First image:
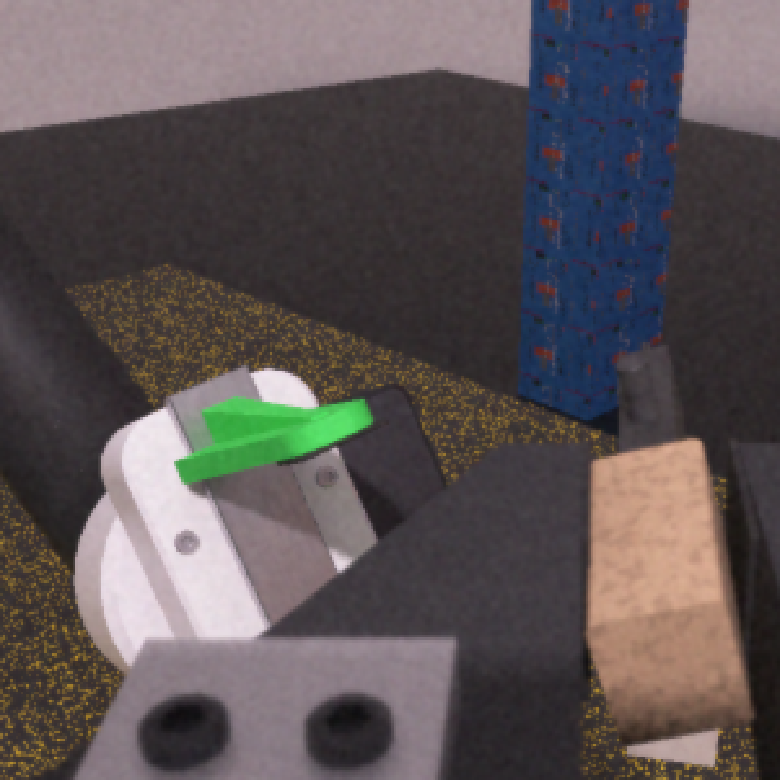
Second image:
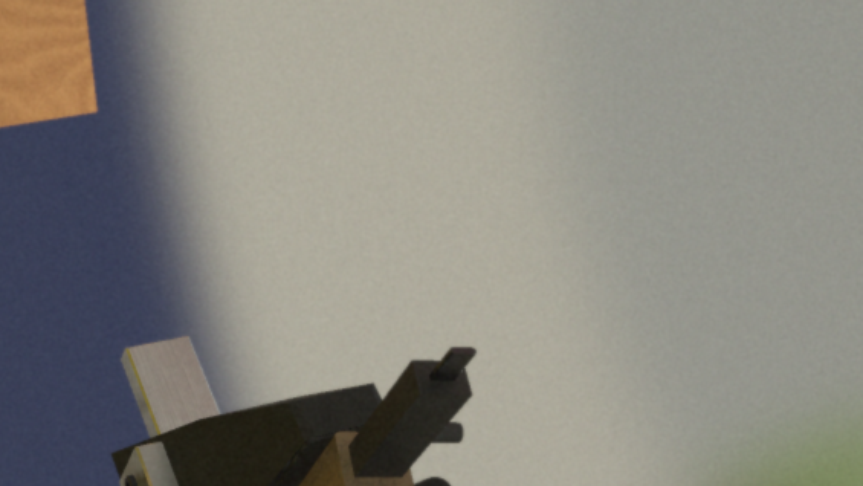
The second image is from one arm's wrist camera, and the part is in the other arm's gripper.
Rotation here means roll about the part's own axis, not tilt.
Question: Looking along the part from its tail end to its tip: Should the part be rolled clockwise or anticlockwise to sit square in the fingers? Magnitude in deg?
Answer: Clockwise, 15 degrees

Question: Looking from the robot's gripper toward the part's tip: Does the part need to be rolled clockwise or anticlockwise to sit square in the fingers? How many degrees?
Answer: Clockwise, 15 degrees

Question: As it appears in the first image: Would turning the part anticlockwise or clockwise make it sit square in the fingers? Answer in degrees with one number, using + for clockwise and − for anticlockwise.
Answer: 15
